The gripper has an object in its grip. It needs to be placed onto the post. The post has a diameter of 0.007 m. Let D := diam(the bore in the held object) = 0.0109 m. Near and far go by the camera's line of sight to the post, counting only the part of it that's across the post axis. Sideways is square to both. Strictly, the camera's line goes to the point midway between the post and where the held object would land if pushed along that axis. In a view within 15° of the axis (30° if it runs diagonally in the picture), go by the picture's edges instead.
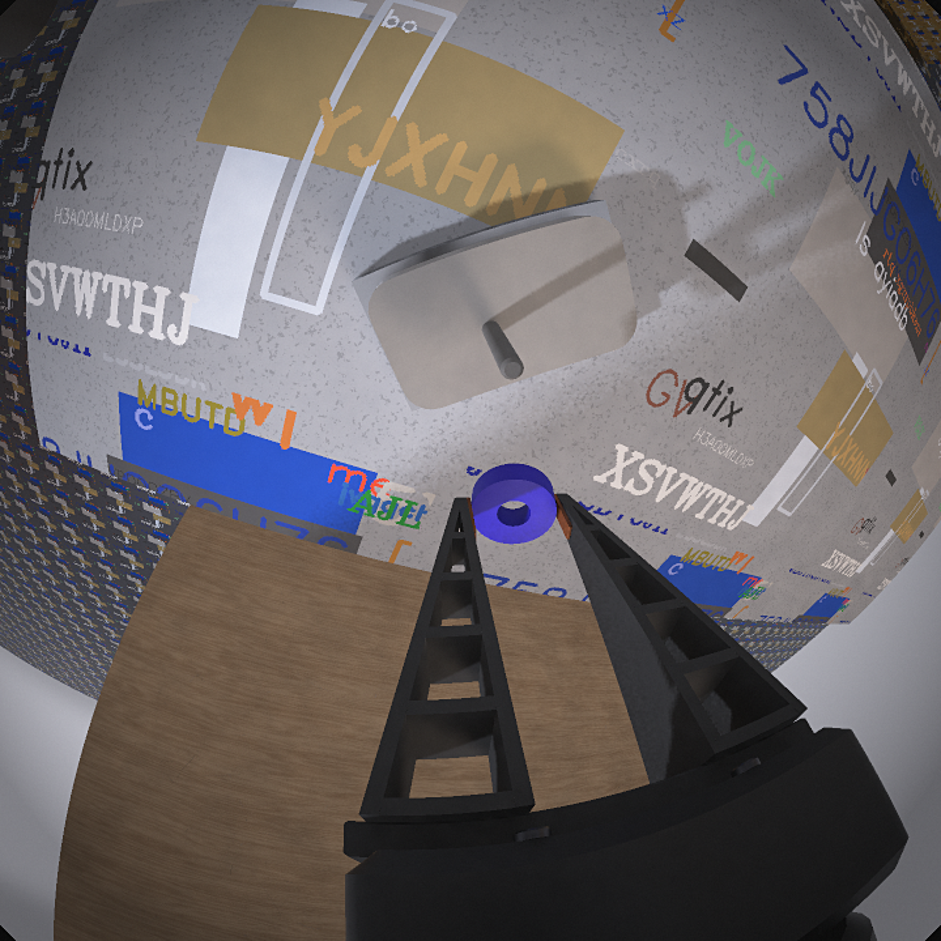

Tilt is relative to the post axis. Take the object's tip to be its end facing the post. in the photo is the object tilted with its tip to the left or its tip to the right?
right
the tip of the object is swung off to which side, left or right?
right
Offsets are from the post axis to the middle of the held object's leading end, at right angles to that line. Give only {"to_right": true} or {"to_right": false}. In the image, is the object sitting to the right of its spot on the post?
{"to_right": false}
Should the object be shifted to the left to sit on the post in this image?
No
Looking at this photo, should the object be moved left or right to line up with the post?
It should be moved right.
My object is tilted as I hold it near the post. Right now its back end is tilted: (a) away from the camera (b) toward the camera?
b
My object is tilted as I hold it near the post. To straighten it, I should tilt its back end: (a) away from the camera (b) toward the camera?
a
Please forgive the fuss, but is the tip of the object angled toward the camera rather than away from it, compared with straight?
No
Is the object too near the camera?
No
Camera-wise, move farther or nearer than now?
Nearer
